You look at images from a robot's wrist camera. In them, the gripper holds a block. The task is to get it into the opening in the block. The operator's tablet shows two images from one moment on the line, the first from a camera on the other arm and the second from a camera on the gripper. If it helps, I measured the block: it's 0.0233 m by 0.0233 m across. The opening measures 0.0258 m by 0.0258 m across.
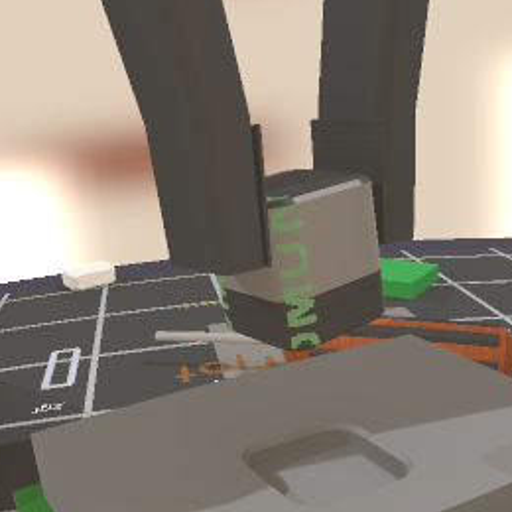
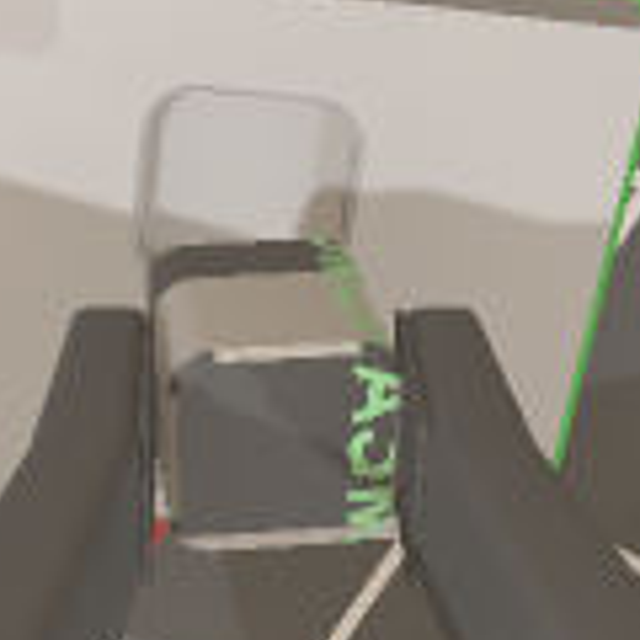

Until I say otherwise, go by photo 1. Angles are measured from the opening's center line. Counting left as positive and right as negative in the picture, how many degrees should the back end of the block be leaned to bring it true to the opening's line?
-6°
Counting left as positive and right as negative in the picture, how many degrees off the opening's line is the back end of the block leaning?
6°
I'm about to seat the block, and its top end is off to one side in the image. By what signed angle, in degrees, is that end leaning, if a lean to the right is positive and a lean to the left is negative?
-6°
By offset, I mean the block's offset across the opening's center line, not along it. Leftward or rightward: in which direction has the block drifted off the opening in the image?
Leftward
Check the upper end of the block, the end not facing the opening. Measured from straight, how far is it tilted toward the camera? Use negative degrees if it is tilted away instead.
4°
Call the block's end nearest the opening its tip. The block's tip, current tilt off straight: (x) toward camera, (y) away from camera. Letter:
y
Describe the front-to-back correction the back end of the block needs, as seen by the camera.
Leaning away from the camera
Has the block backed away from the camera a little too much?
Yes
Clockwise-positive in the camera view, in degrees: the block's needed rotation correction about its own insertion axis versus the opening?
7°
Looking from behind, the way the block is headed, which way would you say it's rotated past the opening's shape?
Counterclockwise.
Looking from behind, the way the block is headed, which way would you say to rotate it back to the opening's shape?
Clockwise.
